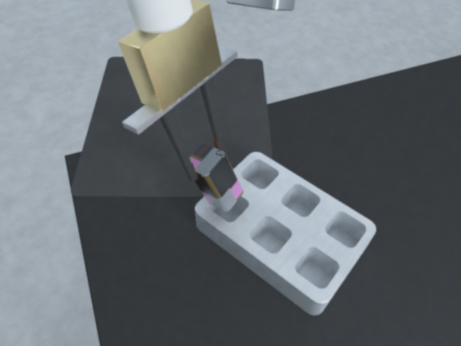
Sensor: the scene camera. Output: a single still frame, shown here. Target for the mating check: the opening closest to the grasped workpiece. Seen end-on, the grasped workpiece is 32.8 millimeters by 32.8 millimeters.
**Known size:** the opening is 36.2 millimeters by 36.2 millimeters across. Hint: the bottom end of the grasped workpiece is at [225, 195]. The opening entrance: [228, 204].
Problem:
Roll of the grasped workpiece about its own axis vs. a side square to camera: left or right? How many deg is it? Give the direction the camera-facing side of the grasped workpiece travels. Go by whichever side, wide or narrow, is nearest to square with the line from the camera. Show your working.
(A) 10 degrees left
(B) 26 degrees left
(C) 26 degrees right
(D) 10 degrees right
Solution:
Across its tip, its midline runs from [216, 206] to [234, 185]
Square to the camera, that would run from [213, 203] to [238, 188]
So it's rolled about 26° right
Answer: C
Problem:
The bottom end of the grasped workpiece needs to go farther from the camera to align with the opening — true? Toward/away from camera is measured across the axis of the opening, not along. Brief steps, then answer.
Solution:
Tip at [225, 195], opening at [228, 204]
Gap along the axis ≈ 9.6 mm
Pushed straight in, it lands at [225, 200]
Its miss has a component of 3.7 px farther from the camera
Scale that way ≈ 0.75 px/mm
Offset = 3.7 / 0.75 = 4.9 mm
Answer: no
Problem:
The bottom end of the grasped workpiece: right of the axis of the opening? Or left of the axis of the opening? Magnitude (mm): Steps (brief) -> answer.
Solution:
Tip at [225, 195], opening at [228, 204]
Gap along the axis ≈ 9.6 mm
Pushed straight in, it lands at [225, 200]
Its miss has a component of 3.5 px left
Scale that way ≈ 0.9 px/mm
Offset = 3.5 / 0.9 = 3.9 mm
Answer: 3.9 mm left
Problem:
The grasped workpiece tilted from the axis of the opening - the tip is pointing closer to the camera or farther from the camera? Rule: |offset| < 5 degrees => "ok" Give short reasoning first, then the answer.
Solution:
Tip at [225, 195]
50 mm back along its center line: [210, 169]
If it were straight, that would be at [226, 167]
The difference has a component of 0.9 px closer to the camera
At about 0.78 px/mm, that's 0.9 / 0.78 = 1.2 mm
Its tail end leans asin(1.2 / 50) = 1° that way, so its tip points farther from the camera
Answer: ok
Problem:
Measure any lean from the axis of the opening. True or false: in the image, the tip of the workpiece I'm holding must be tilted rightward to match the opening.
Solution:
False
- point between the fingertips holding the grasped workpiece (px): [207, 166]
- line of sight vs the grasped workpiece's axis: 38 degrees
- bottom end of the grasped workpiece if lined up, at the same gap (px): [229, 199]
